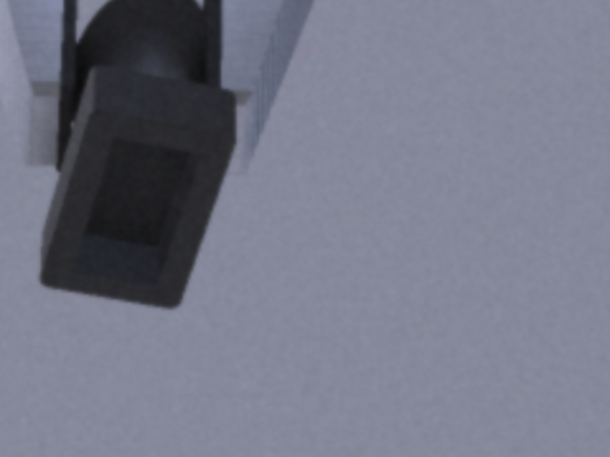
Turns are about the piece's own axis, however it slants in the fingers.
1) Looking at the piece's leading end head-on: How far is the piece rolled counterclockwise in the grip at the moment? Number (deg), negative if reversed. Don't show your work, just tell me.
-11
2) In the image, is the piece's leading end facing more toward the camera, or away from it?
Toward
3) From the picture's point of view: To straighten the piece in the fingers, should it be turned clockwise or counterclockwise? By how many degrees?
11° counterclockwise
